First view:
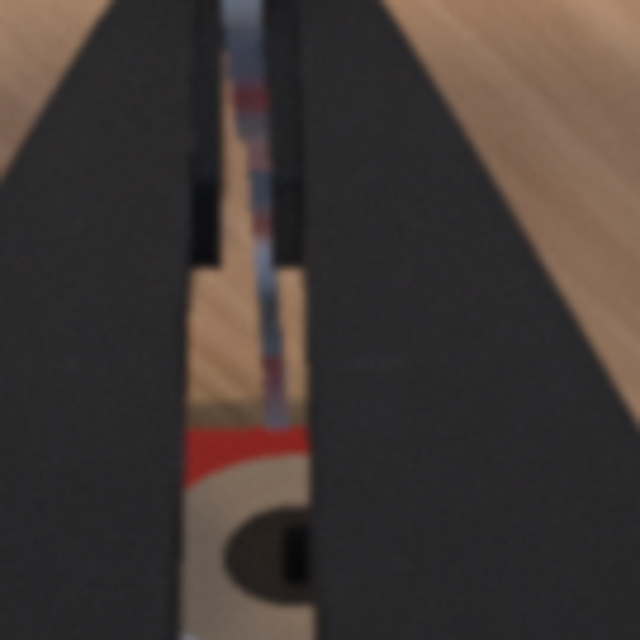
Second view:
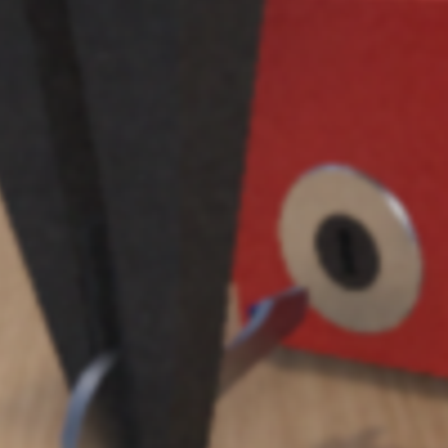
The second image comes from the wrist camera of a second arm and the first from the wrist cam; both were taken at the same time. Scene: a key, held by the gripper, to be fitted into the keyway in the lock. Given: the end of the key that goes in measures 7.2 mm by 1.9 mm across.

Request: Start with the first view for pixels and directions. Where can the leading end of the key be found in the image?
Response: x=278, y=423
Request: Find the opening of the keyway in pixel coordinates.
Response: x=296, y=554
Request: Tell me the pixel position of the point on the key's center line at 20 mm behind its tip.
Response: x=262, y=212
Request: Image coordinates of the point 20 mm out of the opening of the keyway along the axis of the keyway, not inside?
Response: x=292, y=368
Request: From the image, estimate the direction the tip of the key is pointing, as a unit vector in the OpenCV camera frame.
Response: [0.06, 0.97, 0.25]
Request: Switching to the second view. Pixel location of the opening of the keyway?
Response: x=347, y=252
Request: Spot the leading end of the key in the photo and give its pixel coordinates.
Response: x=304, y=292
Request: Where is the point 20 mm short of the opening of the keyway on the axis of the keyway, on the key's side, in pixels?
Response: x=267, y=298
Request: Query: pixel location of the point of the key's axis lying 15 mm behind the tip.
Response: x=248, y=341
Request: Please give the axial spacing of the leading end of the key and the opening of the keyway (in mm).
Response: 13
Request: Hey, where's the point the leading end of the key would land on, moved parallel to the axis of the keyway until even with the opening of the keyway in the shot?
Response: x=355, y=262
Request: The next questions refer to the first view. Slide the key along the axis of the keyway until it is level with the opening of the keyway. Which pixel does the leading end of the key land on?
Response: x=281, y=543
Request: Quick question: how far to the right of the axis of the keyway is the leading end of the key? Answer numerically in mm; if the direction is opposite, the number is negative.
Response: -1
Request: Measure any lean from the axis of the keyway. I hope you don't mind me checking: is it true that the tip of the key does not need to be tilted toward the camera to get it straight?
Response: Yes
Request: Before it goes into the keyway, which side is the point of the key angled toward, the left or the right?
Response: It's angled toward the right.
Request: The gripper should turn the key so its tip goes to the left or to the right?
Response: So the tip goes to the left.
